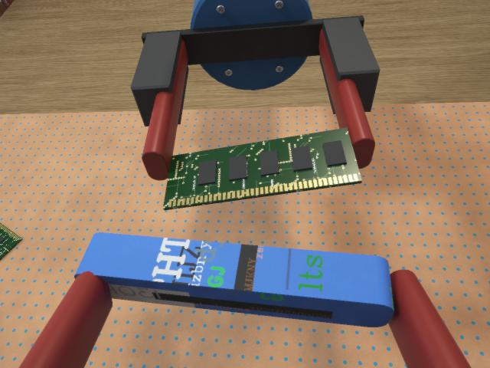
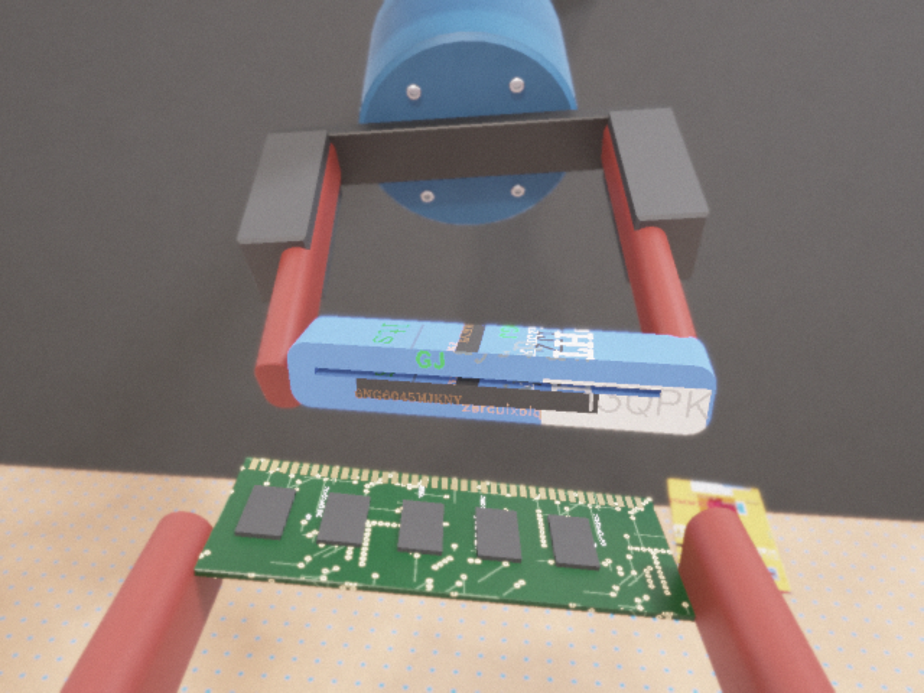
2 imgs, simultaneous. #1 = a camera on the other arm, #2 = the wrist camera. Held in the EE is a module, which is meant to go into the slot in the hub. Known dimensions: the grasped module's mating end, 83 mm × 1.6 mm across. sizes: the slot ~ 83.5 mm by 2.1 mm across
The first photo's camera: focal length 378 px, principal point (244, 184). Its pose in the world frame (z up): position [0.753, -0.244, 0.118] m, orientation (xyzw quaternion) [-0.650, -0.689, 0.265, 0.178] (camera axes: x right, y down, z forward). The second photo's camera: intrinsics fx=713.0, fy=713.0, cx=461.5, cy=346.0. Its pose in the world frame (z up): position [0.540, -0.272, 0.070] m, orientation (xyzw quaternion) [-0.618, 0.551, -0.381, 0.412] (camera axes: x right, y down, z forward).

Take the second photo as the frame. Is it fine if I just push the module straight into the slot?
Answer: No. Tilt the module's back end 9° to the left and 2° further from the camera, pivoting on its leading end. Roll it 8° anticlockwise, as seen from its back end. Shift the module 0.8 mm to the right and 6.6 mm nearer to the camera. Then push it straight in.

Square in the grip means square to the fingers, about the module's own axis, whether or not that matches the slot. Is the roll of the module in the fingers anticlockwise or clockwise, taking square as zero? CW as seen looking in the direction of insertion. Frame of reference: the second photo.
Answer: clockwise
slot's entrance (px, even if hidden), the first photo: (240, 255)
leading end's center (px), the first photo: (258, 196)
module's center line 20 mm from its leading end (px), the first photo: (257, 161)
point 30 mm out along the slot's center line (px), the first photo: (251, 189)
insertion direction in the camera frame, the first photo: [-0.14, 0.76, -0.63]
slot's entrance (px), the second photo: (481, 382)
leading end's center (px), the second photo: (451, 480)
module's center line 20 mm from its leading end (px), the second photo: (450, 547)
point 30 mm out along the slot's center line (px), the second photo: (463, 451)
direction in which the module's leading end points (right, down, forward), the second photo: [0.00, -0.43, 0.90]
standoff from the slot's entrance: 31.5 mm
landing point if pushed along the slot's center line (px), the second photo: (472, 404)
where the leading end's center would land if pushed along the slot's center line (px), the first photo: (248, 265)

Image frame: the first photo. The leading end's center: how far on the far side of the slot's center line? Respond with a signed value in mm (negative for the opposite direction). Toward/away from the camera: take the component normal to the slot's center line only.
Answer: 5.8

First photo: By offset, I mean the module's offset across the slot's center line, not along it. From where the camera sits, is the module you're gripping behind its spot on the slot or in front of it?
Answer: Behind
